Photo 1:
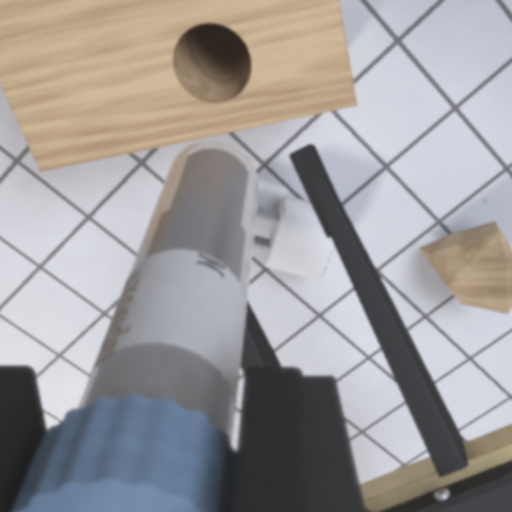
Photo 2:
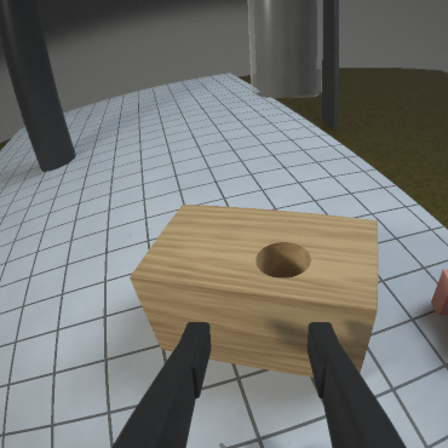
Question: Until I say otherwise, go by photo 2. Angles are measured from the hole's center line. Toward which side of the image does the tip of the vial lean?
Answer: Left
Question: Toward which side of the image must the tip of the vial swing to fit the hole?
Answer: Right
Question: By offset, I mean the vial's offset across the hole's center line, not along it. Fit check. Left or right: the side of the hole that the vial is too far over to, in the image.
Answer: Right
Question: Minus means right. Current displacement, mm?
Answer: -3.1 mm
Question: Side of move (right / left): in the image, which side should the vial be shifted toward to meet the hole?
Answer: Left
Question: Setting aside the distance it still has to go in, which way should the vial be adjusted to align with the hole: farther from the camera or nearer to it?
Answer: Farther
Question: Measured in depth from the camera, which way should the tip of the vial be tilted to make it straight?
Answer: Away from the camera
